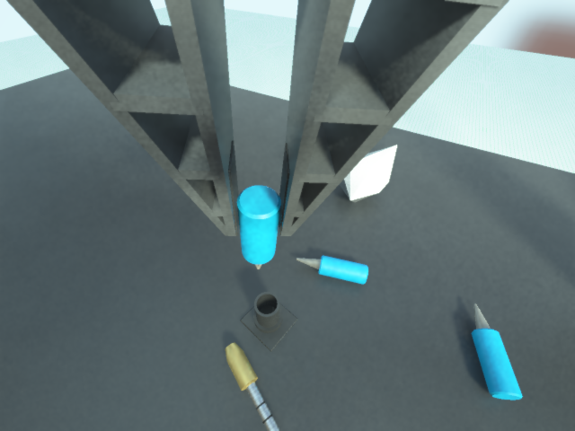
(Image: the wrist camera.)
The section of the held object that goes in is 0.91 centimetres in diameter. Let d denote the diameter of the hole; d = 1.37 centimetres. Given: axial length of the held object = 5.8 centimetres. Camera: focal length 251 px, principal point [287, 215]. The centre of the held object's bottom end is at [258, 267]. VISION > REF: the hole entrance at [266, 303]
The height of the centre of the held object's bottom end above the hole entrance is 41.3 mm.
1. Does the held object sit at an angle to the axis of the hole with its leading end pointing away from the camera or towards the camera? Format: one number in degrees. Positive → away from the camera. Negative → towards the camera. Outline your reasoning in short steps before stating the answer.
If it were straight, the held object would be seen about 30° from end-on
It's seen about 24° from end-on
Its top leans 30 - 24 = 6° towards the camera, so its leading end points away from the camera
Answer: 6
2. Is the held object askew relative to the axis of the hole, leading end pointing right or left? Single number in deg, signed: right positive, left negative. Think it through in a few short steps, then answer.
Leading end at [258, 267]
50 mm back along its center line: [259, 212]
If it were straight, that would be at [250, 202]
The difference has a component of 7.8 px right
At about 2.61 px/mm, that's 7.8 / 2.61 = 3.0 mm
Its top leans asin(3.0 / 50) = 3° that way, so its leading end points left
Answer: -3
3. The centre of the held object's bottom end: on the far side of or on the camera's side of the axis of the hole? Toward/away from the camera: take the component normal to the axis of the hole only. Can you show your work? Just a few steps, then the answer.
Leading end at [258, 267], hole at [266, 303]
Gap along the axis ≈ 41.3 mm
Pushed straight in, it lands at [262, 299]
Its miss has a component of 5.0 px away from the camera
Scale that way ≈ 1.47 px/mm
Offset = 5.0 / 1.47 = 3.4 mm
Answer: Far side
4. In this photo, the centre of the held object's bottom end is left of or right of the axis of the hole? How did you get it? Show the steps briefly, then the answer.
Leading end at [258, 267], hole at [266, 303]
Gap along the axis ≈ 41.3 mm
Pushed straight in, it lands at [262, 299]
Its miss has a component of 4.0 px left
Scale that way ≈ 1.53 px/mm
Offset = 4.0 / 1.53 = 2.6 mm
Answer: Left
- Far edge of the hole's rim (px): [265, 293]
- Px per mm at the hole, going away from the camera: 1.5
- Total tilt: 7 deg
